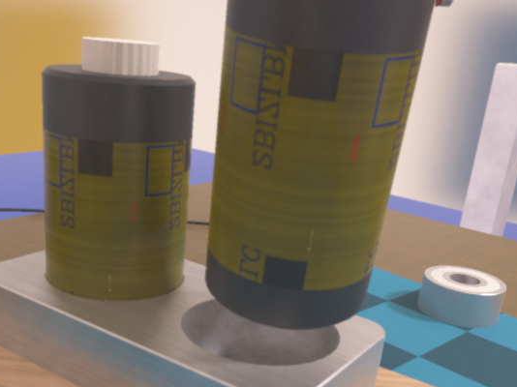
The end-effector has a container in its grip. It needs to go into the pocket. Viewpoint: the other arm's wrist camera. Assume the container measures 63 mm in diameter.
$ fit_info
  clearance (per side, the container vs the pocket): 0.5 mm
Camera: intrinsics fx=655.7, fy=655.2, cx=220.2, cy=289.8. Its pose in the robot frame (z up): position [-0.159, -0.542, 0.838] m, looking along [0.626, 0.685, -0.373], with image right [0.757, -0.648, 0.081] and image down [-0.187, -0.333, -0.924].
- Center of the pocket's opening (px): (260, 327)
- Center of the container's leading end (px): (284, 286)
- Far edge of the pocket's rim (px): (264, 297)
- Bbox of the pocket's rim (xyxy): [180, 296, 339, 365]
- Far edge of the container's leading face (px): (287, 252)
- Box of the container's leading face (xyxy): [209, 251, 359, 329]
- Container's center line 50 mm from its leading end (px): (303, 166)
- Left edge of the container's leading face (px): (210, 276)
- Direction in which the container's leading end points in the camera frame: [-0.08, 0.85, 0.52]
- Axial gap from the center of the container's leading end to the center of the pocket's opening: 18.0 mm
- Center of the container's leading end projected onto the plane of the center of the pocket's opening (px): (279, 327)

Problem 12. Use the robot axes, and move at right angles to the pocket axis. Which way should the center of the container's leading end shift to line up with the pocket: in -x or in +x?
-x

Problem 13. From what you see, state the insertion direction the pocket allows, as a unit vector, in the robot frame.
[0.00, 0.00, -1.00]

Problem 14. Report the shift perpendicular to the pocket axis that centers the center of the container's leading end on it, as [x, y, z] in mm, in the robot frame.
[-6.3, 4.5, 0.0]

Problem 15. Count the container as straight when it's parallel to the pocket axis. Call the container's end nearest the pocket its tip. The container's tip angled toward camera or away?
away

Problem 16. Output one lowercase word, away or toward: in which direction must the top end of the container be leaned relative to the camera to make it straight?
away

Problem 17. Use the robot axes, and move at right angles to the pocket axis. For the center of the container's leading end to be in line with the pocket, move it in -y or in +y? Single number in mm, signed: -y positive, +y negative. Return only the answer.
-4.5

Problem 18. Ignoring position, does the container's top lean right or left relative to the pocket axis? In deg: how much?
Right, 1 degree

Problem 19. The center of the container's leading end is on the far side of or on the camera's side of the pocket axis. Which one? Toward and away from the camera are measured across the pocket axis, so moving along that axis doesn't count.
Far side

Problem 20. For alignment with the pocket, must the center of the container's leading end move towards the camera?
Yes
